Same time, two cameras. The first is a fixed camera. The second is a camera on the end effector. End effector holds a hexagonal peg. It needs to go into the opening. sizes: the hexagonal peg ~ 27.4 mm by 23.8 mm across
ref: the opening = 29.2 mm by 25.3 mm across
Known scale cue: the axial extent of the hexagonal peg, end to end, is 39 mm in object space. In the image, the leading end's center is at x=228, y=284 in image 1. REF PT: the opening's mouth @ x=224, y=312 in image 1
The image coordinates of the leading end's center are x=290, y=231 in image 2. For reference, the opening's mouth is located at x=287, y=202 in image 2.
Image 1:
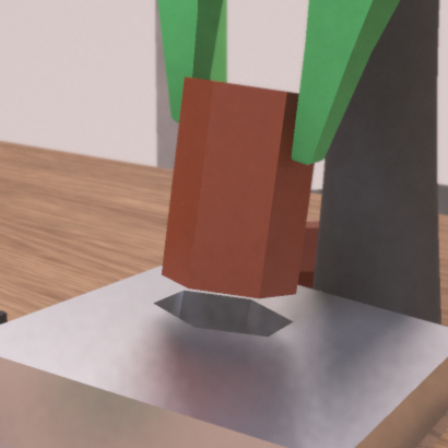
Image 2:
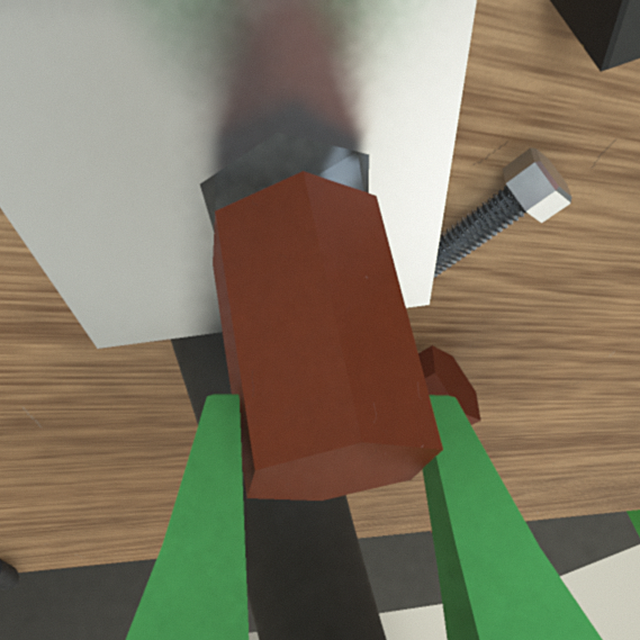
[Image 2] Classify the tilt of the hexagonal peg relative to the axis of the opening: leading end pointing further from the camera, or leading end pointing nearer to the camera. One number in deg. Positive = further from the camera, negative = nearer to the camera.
-4

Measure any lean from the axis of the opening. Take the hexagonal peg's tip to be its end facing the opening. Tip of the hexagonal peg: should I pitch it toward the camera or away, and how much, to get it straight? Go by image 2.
Away, 4°

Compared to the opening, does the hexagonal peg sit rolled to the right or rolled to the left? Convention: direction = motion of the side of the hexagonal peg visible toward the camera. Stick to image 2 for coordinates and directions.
Right

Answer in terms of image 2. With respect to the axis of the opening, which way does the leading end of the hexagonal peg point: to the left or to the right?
Left

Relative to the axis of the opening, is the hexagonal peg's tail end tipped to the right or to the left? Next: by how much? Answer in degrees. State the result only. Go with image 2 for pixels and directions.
5 degrees right
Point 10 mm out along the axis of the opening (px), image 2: x=292, y=253
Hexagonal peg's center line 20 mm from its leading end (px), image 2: x=313, y=347
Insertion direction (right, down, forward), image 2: [-0.02, -0.90, 0.43]
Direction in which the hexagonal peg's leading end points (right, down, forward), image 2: [-0.11, -0.92, 0.37]
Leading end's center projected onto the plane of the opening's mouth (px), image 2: x=287, y=201
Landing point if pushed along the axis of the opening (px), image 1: x=223, y=312

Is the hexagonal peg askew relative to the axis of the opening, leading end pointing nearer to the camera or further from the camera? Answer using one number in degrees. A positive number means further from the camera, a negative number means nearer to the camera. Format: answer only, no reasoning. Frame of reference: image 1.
-6
